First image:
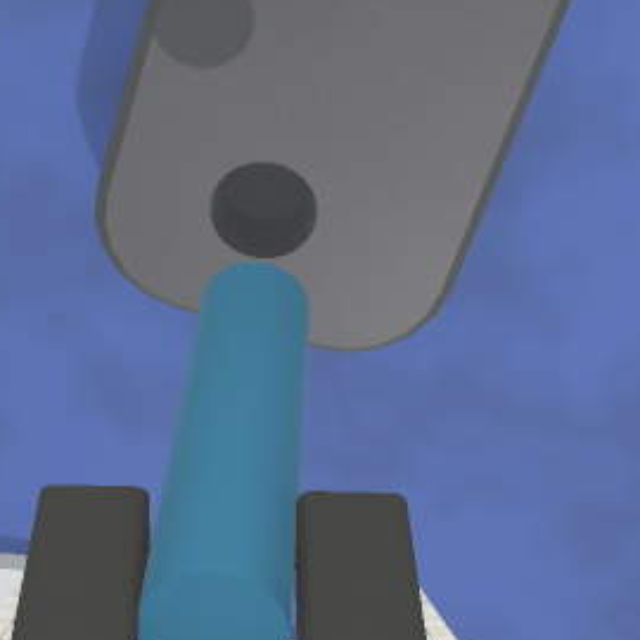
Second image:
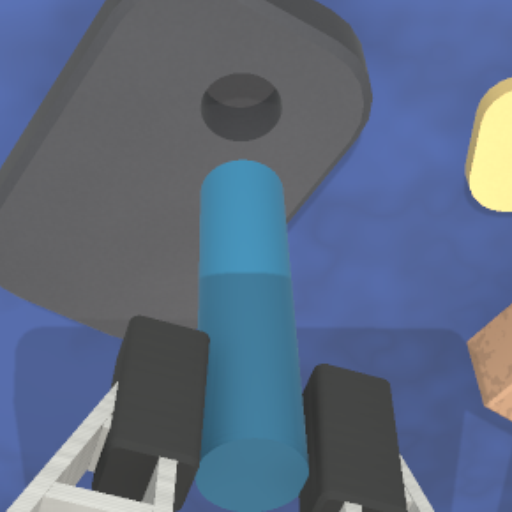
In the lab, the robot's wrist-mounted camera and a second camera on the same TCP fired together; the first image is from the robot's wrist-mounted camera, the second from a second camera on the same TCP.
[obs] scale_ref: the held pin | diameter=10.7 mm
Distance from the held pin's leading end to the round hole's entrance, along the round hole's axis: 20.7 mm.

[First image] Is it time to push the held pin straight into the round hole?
Yes. It's lined up and straight, so guide it straight in.
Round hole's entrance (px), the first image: [263, 211]
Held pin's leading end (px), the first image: [254, 310]
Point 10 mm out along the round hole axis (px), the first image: [257, 254]
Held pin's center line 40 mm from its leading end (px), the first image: [216, 604]
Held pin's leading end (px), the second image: [241, 193]
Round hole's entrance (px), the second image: [241, 107]
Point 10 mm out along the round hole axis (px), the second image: [242, 147]
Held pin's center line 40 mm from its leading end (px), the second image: [251, 451]
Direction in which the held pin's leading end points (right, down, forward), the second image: [-0.04, -0.53, 0.85]
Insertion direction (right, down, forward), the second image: [-0.04, -0.53, 0.85]
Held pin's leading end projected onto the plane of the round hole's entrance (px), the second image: [239, 105]
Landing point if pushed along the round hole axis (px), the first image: [267, 213]
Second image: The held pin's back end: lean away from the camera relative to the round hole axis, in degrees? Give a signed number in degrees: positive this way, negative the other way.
0.1
